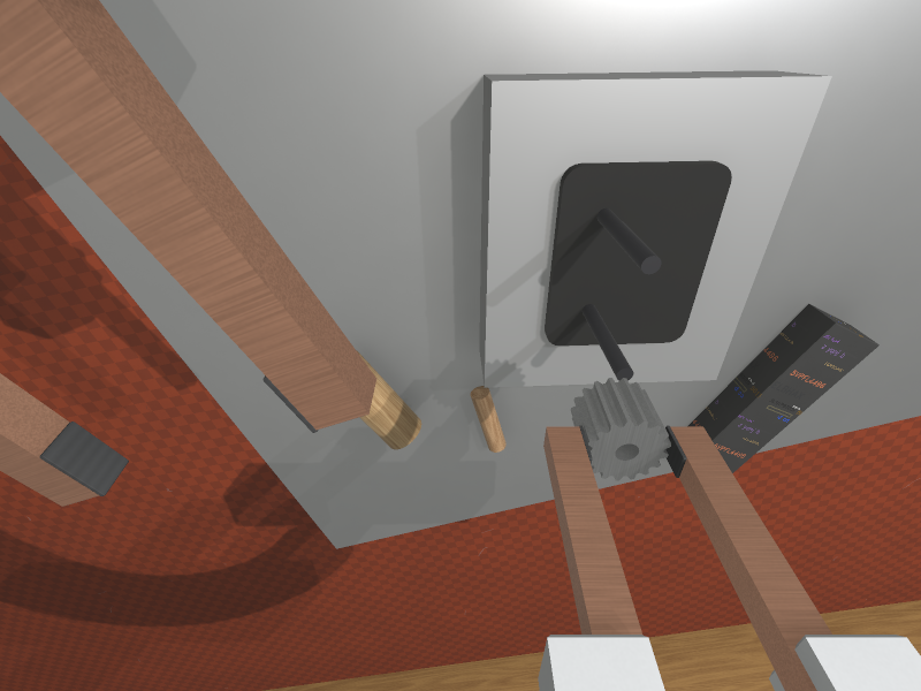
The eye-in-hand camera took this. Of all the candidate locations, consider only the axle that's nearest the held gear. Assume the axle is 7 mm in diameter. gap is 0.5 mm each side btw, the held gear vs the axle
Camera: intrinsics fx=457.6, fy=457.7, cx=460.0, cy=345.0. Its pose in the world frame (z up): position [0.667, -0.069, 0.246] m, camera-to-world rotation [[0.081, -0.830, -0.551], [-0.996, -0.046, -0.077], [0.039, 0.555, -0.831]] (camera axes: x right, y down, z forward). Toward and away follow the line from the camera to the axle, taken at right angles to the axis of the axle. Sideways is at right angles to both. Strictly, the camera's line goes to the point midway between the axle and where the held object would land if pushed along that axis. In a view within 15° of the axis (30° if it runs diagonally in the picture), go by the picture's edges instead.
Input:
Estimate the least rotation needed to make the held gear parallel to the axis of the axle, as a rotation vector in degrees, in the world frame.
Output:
[2, 0, 0]
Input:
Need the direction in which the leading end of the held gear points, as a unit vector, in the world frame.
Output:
[0.01, -0.04, -1.00]
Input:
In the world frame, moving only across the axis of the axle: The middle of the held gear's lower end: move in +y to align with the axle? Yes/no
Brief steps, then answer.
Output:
Move right ≈ 11.0 mm, along [0.57, -0.82, 0.00]
Move away from the camera ≈ 5.6 mm, along [-0.82, -0.57, 0.00]
y: 11.0 × -0.82 + 5.6 × -0.57 = -12.2 mm
Final answer: No
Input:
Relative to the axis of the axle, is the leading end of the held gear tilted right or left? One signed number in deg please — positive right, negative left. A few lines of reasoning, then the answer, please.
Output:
Leading end at [609, 407]
20 mm back along its center line: [624, 446]
If it were straight, that would be at [627, 446]
The difference has a component of 2.2 px left
At about 3.02 px/mm, that's 2.2 / 3.02 = 0.7 mm
Its tail end leans asin(0.7 / 20) = 2° that way, so its leading end points right
Final answer: 2
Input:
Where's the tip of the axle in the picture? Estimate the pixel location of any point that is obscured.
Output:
[625, 375]
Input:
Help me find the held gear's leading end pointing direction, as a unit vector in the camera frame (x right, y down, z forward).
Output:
[0.00, -0.56, 0.83]
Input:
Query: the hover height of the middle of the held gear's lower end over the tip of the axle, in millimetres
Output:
18.7
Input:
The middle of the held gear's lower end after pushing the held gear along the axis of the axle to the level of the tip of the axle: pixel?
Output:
[595, 377]
